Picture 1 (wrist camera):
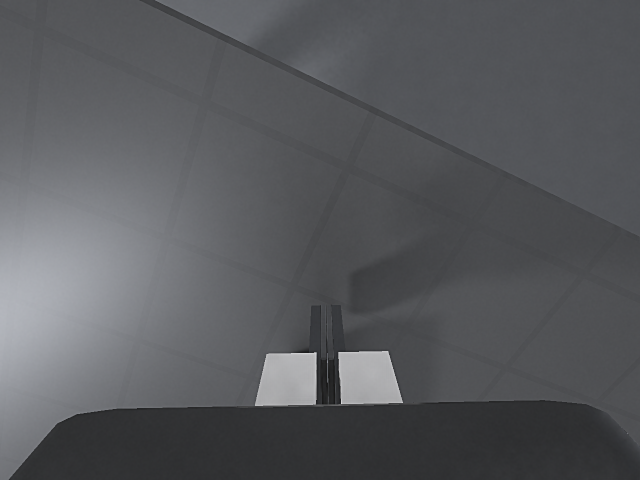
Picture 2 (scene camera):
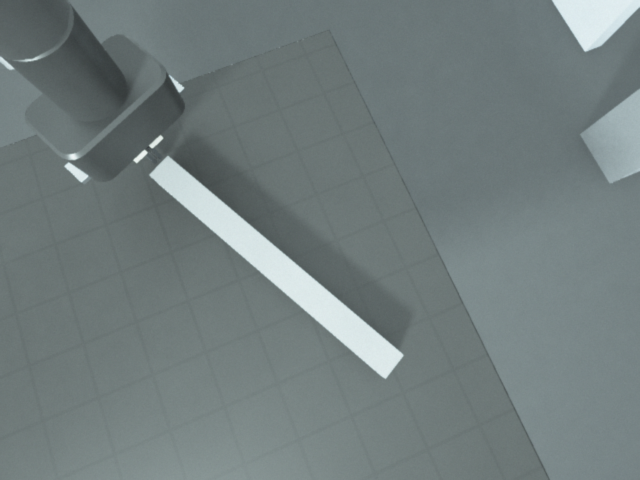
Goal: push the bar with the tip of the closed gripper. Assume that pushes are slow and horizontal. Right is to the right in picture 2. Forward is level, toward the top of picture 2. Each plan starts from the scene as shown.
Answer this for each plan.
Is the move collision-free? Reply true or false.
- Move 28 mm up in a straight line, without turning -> true
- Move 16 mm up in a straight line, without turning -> true
